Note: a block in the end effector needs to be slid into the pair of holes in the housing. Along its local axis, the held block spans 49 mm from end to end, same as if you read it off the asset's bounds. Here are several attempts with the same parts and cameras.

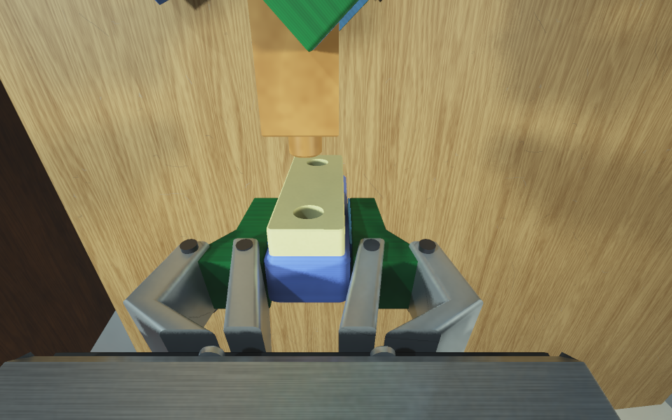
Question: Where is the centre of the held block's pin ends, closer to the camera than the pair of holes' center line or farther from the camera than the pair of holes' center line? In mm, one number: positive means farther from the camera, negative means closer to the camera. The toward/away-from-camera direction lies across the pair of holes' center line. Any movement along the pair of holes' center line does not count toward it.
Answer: 0
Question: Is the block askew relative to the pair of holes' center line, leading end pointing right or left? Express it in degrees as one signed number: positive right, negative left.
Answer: 0
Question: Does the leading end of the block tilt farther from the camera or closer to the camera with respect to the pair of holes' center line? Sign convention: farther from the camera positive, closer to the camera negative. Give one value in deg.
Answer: 0
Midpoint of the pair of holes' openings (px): x=313, y=182
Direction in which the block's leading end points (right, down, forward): [0.00, 0.89, 0.46]

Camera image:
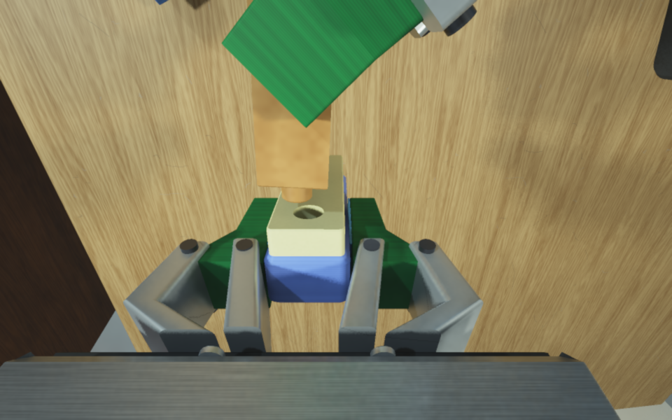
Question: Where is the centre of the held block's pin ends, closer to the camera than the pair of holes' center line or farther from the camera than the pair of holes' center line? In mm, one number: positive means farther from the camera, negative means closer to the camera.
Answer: 1
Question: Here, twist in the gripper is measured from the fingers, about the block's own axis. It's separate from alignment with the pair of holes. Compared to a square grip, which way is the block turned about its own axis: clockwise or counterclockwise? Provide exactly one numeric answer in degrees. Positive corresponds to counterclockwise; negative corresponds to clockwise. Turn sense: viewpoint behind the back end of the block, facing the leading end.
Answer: 0
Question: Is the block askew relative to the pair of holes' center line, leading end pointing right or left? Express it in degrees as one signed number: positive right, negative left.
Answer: -3
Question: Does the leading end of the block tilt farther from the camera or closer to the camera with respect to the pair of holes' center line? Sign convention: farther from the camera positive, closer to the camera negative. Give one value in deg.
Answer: -1
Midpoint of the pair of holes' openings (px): x=313, y=182
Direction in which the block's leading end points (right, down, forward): [-0.06, 0.89, 0.44]

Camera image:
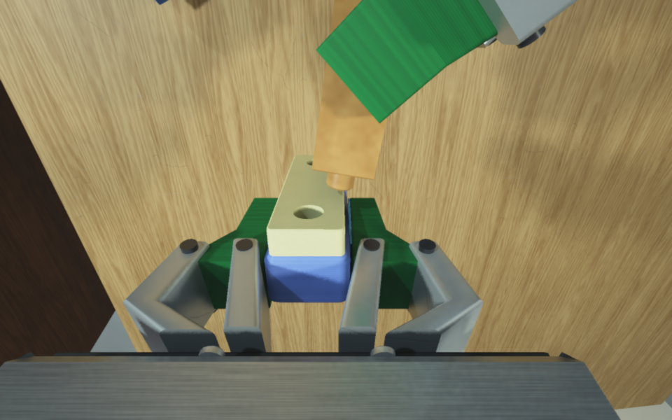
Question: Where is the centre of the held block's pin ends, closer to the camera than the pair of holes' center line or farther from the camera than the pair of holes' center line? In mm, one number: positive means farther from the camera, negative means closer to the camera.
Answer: 11
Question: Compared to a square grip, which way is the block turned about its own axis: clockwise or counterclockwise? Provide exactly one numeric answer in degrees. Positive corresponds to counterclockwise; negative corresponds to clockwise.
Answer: -2
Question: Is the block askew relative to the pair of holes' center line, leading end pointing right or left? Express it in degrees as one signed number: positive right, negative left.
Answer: -9
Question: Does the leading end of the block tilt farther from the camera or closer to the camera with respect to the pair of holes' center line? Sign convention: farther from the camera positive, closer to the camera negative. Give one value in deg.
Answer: -3
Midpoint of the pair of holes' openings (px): x=313, y=182
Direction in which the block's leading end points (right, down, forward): [-0.16, 0.90, 0.41]

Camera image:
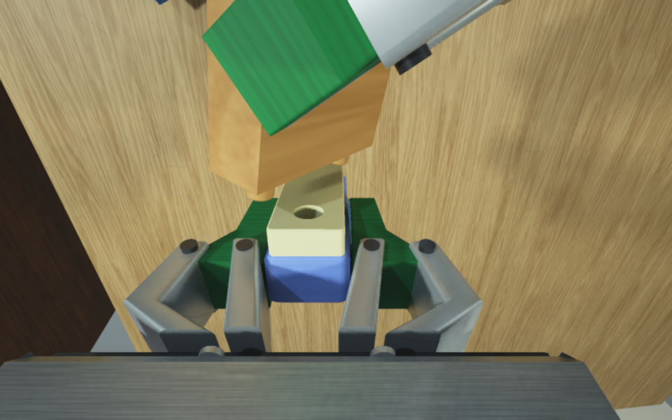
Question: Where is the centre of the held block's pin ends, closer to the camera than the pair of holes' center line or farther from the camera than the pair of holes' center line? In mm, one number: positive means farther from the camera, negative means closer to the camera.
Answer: 2
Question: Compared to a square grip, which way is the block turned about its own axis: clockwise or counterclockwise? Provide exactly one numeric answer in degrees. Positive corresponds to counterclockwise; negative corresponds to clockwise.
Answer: -19
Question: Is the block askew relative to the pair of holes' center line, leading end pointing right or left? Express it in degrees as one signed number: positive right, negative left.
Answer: -10
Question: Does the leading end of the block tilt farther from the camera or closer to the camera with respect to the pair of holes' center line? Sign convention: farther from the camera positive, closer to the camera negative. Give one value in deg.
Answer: 4
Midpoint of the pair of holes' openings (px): x=313, y=182
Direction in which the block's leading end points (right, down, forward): [-0.18, 0.85, 0.50]

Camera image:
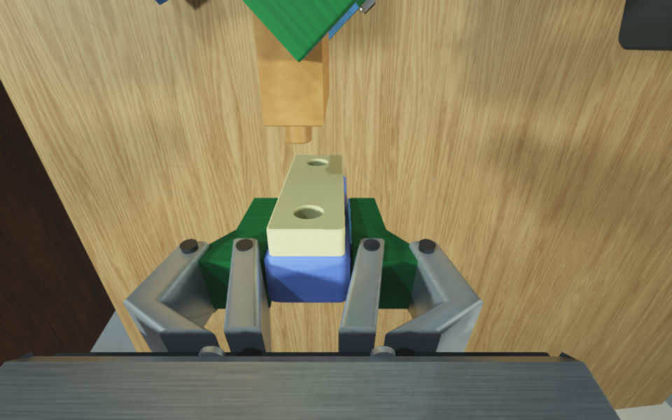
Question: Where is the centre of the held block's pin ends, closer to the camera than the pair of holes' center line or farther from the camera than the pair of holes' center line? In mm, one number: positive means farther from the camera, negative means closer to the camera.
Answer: 22
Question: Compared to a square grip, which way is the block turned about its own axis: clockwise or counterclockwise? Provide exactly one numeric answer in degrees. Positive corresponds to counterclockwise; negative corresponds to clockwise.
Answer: 0
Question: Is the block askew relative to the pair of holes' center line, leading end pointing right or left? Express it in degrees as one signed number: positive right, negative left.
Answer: 0
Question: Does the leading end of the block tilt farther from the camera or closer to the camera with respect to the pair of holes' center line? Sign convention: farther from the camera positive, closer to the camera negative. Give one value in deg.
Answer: 0
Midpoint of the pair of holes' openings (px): x=313, y=182
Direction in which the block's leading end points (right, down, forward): [0.00, 0.89, 0.46]

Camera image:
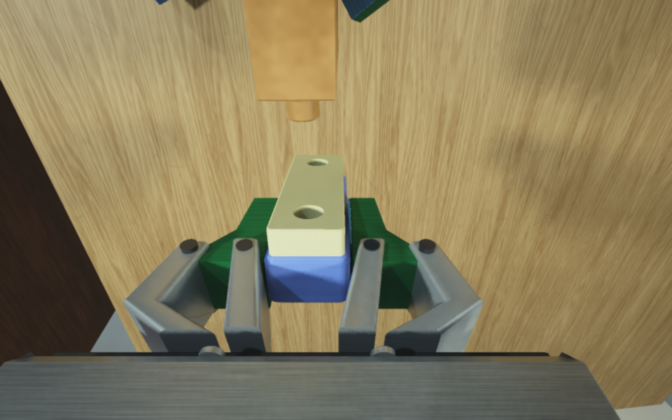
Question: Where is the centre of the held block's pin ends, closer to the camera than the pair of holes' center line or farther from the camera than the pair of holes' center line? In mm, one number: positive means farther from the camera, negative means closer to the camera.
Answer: 3
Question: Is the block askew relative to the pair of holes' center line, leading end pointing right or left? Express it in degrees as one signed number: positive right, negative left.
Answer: 1
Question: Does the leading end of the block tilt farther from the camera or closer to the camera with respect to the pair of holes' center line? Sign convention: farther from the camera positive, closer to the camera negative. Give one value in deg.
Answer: 7
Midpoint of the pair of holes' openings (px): x=313, y=182
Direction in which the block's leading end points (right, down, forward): [0.01, 0.82, 0.57]

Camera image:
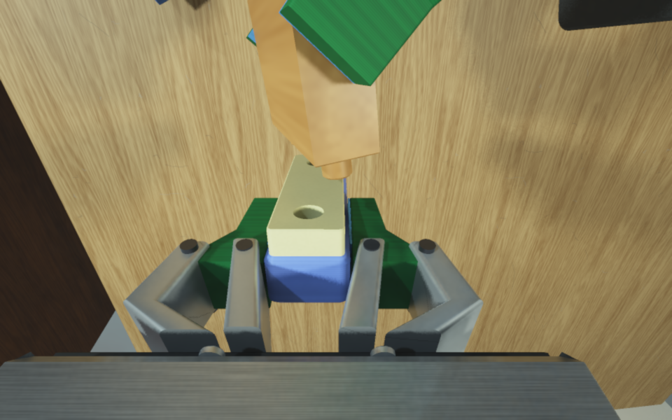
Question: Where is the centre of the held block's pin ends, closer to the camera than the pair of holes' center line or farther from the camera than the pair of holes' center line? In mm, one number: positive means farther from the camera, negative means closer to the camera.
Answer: 3
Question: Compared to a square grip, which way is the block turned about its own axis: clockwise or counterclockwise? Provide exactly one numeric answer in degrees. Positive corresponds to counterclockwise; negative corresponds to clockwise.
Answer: 0
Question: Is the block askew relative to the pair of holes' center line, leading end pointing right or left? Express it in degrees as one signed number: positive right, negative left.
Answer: 7
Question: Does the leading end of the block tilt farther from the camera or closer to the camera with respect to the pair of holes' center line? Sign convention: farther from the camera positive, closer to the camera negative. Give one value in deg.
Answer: -1
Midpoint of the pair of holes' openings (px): x=313, y=182
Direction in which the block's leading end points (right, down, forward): [0.12, 0.88, 0.45]

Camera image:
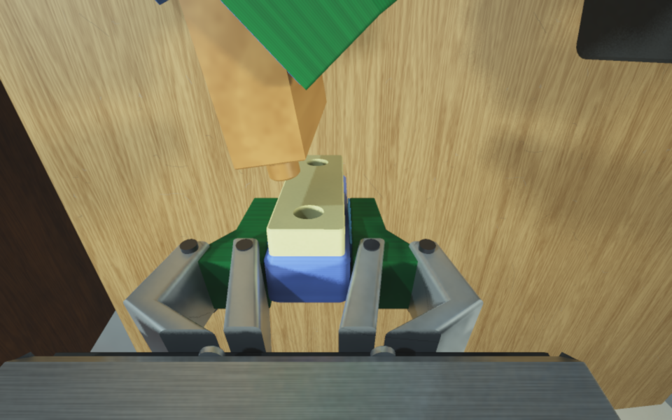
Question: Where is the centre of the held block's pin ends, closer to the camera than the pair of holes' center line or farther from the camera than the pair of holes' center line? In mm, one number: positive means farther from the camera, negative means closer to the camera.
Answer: 1
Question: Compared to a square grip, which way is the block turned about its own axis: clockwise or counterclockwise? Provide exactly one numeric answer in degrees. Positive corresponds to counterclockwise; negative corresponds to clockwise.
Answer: -15
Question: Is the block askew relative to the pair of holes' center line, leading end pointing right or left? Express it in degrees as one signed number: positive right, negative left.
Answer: 9
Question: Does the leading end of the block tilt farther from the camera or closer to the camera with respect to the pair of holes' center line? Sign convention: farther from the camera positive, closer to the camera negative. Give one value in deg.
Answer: 1
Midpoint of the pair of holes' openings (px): x=313, y=182
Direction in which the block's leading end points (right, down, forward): [0.16, 0.86, 0.48]
